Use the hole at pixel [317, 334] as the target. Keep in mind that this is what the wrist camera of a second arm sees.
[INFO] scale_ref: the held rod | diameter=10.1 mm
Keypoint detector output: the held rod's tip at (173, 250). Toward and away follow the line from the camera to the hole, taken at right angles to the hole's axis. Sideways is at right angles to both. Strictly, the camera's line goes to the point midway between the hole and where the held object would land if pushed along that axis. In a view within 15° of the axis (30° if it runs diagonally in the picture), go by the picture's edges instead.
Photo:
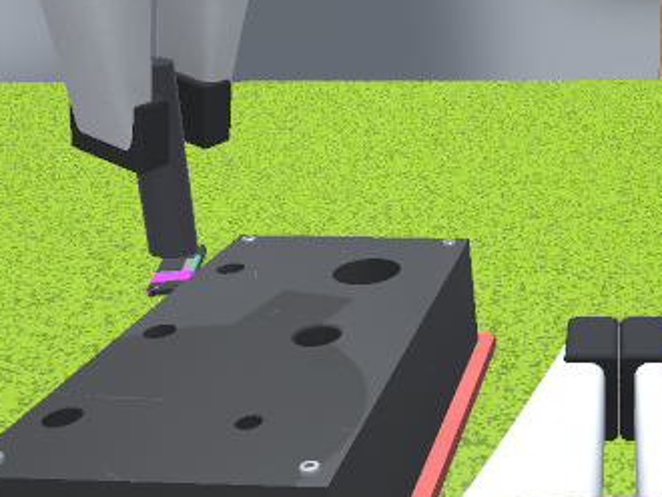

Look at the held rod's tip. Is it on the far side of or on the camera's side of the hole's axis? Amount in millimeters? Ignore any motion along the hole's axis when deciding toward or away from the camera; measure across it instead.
Camera's side, 13.6 mm
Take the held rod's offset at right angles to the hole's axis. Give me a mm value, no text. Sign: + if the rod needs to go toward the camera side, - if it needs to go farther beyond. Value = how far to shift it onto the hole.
-13.6
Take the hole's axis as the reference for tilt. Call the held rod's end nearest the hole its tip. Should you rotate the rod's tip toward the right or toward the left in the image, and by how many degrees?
Toward the right, 6°
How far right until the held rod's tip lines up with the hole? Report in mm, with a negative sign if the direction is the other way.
27.6
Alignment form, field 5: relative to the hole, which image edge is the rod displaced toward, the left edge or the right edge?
Left edge
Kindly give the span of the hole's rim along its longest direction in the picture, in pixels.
48 px
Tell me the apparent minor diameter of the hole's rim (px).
20 px
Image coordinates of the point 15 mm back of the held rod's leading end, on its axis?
(164, 185)
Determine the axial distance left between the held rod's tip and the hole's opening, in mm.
33.8 mm
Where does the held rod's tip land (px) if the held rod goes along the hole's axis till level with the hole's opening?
(208, 379)
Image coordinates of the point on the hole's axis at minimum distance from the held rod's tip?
(294, 214)
